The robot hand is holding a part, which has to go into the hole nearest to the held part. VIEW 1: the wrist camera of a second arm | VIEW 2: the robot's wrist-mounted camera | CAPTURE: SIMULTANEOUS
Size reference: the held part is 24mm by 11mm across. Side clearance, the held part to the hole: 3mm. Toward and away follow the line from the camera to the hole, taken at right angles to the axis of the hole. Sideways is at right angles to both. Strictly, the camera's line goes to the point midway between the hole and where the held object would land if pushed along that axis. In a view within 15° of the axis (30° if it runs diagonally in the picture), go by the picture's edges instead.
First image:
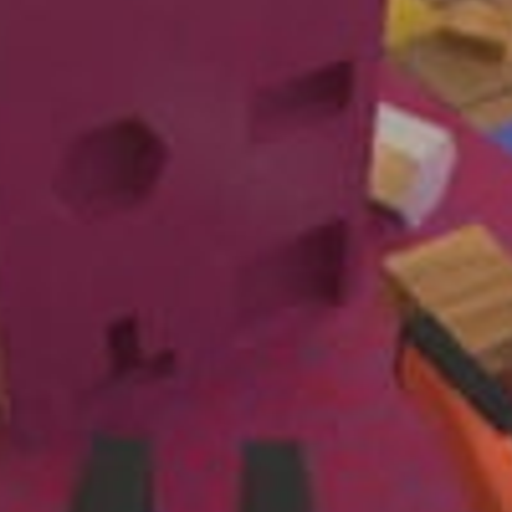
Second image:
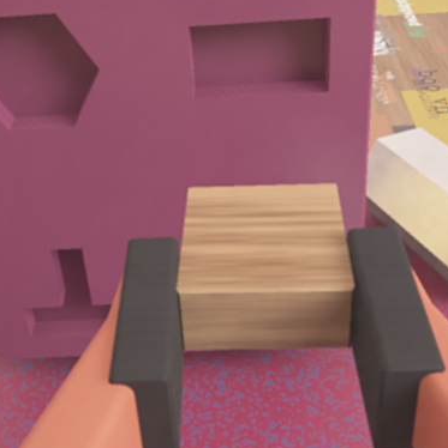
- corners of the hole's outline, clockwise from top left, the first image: (247, 94), (354, 56), (350, 112), (247, 151)
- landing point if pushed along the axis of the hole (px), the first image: (291, 125)
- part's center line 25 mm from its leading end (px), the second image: (265, 306)
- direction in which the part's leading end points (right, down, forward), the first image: [-0.50, -0.53, 0.68]
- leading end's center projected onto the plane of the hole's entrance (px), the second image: (249, 84)
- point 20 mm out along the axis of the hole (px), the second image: (265, 98)
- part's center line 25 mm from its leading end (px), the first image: (501, 339)
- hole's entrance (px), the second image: (260, 59)

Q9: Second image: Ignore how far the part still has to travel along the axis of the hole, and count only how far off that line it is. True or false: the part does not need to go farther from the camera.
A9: True

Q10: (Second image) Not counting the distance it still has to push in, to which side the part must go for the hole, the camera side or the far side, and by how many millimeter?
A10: To the camera side, 5.4 mm.

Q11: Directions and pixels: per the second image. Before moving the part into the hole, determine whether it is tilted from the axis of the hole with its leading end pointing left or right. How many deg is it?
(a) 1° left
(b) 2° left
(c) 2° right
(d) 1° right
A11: c

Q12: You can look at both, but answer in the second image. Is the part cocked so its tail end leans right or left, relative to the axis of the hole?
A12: left
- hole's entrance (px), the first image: (301, 103)

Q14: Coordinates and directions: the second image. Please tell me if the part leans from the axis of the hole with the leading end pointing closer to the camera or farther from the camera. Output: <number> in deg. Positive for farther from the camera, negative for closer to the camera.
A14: 1
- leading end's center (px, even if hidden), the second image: (262, 212)
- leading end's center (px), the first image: (426, 259)

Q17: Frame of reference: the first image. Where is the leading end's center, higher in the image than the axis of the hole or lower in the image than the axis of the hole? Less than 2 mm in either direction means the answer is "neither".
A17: lower
